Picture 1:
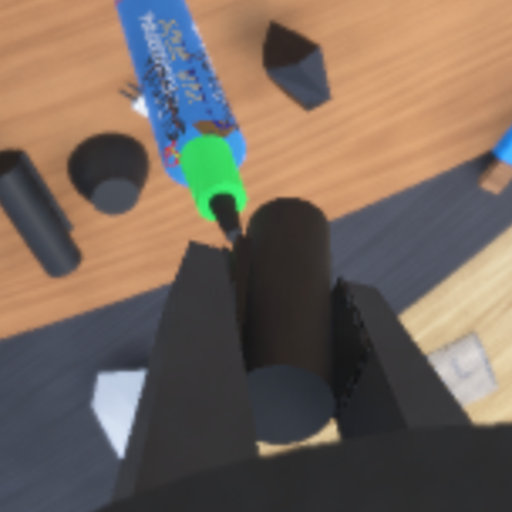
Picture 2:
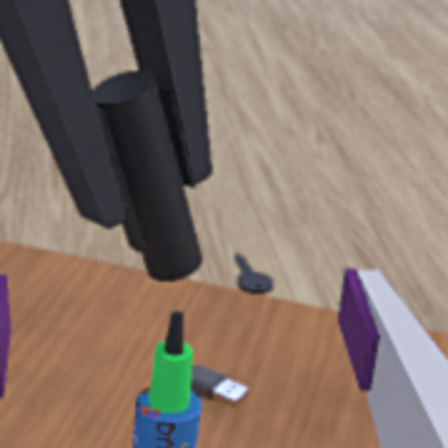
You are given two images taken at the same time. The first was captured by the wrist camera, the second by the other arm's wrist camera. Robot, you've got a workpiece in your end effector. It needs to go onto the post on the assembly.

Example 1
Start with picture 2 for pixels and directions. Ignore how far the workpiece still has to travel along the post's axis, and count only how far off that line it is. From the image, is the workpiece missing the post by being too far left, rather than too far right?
Yes
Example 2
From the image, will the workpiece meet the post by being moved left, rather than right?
No
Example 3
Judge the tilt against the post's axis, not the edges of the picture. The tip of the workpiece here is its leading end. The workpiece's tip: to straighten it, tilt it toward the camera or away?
Toward, by 9°.
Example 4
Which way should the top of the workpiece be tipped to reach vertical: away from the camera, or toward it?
away
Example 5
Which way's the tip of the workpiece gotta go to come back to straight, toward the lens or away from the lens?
Toward
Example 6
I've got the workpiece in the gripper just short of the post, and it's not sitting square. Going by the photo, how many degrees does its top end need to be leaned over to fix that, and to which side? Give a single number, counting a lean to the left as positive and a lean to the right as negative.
-18°
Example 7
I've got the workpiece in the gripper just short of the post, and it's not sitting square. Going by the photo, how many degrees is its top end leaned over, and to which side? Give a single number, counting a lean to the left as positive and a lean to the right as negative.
18°
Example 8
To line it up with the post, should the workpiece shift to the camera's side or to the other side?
the camera's side
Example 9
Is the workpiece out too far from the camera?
Yes
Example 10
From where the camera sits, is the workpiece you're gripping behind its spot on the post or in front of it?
Behind
